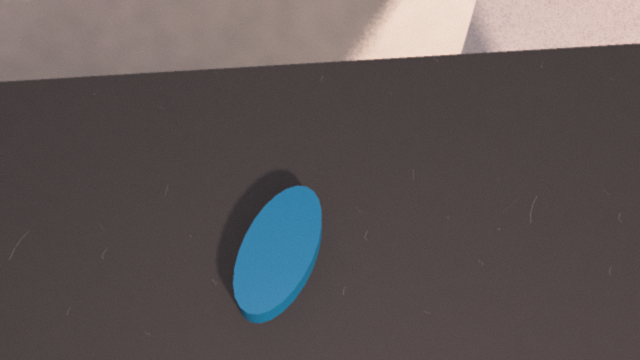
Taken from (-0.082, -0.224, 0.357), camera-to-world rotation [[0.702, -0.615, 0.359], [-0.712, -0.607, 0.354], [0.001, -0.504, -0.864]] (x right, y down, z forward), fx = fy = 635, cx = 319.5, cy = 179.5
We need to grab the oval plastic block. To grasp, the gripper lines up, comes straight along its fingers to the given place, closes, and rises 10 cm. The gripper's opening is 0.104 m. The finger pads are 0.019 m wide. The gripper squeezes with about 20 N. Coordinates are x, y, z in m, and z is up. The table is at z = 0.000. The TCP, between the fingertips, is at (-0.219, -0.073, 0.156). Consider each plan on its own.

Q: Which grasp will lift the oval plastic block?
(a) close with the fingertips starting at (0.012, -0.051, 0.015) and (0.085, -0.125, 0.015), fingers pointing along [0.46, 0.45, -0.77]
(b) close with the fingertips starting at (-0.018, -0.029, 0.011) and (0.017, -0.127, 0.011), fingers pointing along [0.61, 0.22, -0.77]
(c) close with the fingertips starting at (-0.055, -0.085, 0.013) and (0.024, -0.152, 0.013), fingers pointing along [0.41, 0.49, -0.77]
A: (b)

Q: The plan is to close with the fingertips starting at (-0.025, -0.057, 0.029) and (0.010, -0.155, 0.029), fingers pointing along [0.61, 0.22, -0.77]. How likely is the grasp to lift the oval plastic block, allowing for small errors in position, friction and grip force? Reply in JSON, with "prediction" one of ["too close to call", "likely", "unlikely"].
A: {"prediction": "unlikely"}

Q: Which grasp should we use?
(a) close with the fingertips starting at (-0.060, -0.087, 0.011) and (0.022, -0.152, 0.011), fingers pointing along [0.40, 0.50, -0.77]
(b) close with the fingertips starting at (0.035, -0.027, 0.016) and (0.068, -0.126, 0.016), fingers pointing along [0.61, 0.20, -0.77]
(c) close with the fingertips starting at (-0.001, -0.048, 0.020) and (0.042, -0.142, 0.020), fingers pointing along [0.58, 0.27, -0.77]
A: (c)

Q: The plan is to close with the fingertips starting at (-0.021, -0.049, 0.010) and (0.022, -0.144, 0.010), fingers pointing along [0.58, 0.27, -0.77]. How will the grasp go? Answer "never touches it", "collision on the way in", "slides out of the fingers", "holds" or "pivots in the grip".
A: holds

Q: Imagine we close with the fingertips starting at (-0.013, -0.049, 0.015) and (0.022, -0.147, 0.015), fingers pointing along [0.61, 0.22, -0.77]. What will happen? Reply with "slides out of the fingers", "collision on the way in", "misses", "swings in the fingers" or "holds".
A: holds

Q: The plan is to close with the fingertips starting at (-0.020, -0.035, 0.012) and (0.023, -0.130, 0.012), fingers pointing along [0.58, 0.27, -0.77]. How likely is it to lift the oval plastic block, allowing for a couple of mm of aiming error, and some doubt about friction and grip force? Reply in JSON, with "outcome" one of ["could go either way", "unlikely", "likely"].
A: {"outcome": "likely"}
